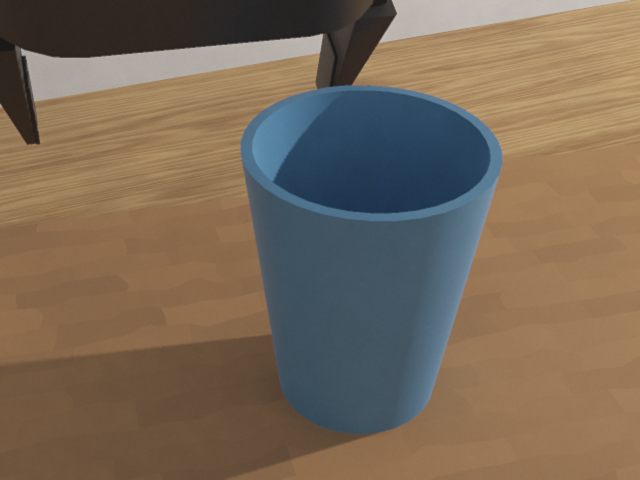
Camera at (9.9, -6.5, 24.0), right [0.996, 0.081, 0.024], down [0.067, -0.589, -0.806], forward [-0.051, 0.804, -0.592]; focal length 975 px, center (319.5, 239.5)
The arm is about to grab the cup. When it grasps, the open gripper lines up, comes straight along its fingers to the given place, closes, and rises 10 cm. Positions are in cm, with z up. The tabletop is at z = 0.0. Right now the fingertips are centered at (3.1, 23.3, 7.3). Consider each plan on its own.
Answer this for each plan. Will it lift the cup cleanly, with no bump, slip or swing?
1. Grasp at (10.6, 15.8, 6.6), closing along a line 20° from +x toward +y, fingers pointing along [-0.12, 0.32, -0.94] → No.
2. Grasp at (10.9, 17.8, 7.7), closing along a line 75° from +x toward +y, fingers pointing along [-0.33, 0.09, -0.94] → Yes.
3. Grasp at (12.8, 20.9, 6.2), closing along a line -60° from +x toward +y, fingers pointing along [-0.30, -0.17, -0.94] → No.
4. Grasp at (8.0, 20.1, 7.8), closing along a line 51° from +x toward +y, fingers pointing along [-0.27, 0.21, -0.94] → Yes.
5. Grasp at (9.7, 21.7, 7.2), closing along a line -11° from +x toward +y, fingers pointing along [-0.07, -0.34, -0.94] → No.
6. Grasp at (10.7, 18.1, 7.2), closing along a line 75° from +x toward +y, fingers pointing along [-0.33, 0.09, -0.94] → Yes.
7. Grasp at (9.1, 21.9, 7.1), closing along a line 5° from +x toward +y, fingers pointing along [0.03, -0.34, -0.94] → No.
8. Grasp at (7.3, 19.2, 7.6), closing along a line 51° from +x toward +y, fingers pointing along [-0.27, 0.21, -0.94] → Yes.
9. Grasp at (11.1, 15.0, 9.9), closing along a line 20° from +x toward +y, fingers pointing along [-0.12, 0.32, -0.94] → No.
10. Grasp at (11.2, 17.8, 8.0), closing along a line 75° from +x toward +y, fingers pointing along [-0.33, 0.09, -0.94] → Yes.
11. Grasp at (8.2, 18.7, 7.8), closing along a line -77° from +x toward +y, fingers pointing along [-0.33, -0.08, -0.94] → Yes.
